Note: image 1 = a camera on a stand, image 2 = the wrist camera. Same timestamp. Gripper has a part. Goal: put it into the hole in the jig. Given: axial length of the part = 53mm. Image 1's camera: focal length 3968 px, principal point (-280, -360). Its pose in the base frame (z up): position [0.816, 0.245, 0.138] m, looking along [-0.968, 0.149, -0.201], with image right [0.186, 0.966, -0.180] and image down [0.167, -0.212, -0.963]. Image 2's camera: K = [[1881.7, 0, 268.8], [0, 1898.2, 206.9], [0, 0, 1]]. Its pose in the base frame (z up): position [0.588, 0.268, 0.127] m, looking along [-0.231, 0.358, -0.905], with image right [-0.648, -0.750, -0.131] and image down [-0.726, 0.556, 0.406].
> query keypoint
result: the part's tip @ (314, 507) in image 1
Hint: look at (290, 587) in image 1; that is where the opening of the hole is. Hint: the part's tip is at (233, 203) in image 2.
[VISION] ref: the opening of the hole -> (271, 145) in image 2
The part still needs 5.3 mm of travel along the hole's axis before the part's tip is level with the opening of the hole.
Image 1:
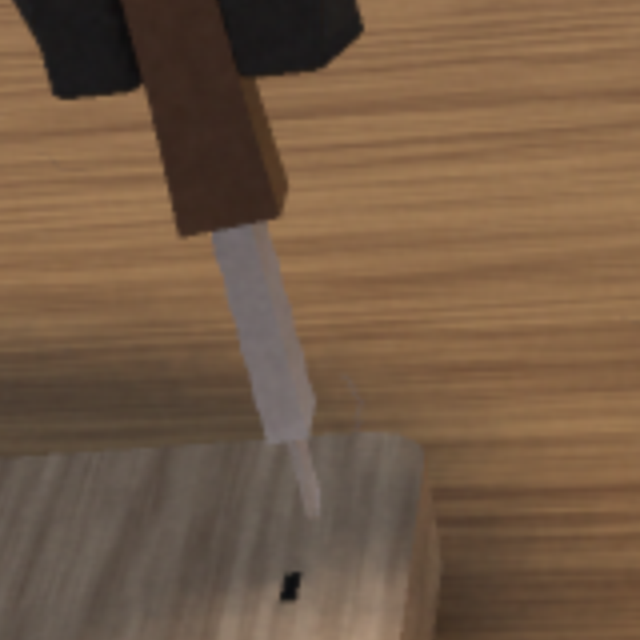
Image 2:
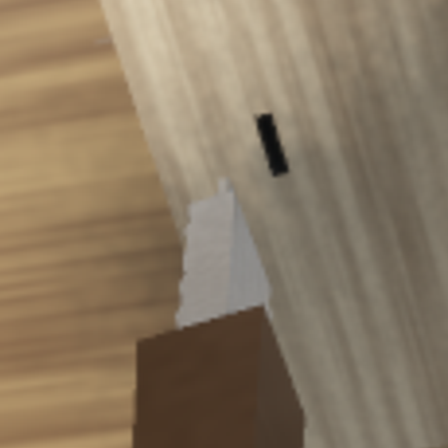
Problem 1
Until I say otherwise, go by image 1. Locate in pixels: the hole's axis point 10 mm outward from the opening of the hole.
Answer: (269, 458)
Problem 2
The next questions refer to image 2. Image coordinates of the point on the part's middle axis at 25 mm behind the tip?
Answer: (220, 404)
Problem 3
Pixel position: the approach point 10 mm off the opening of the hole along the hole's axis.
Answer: (251, 204)
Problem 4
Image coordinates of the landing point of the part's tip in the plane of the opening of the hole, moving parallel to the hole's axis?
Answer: (244, 171)
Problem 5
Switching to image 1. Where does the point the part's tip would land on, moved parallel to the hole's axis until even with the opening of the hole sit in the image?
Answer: (325, 576)
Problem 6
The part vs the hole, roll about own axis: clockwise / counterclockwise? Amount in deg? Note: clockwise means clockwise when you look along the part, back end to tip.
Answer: Counterclockwise, 2°
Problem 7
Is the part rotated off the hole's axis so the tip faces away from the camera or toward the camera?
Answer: Toward
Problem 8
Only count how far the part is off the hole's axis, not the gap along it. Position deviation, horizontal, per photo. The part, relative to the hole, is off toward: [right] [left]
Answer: Right
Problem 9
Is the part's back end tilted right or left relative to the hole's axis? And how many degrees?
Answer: Left, 6°
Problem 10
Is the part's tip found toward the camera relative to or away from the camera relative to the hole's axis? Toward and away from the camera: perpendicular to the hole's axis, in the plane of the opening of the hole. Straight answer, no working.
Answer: Away
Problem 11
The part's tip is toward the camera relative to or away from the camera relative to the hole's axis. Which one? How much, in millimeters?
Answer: Away, 1 mm
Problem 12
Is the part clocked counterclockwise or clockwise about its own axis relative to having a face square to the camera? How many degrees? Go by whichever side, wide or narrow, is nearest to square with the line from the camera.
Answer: Unclear from this view: probably between 24° clockwise and 9° counterclockwise. A closer look or another angle would help.
